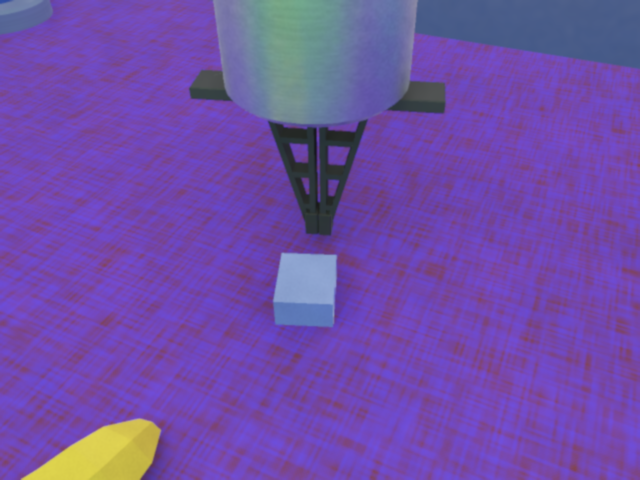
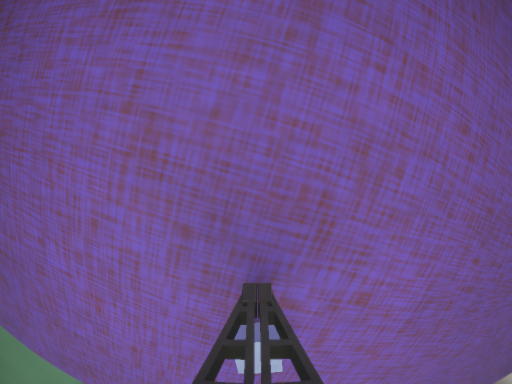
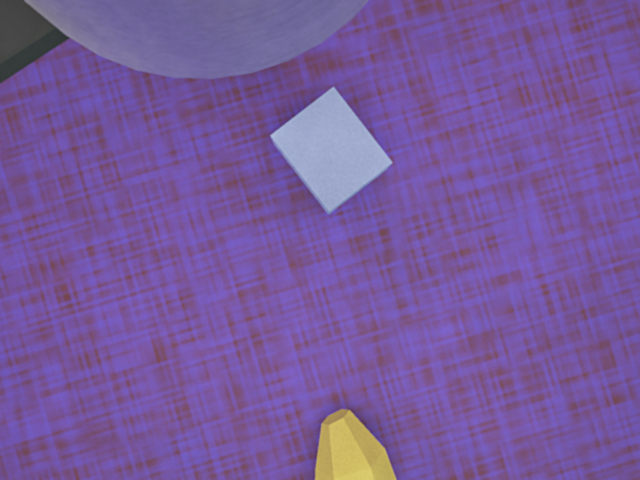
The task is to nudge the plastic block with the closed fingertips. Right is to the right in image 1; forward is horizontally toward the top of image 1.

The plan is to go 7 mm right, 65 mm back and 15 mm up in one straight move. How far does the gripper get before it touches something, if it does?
About 25 mm
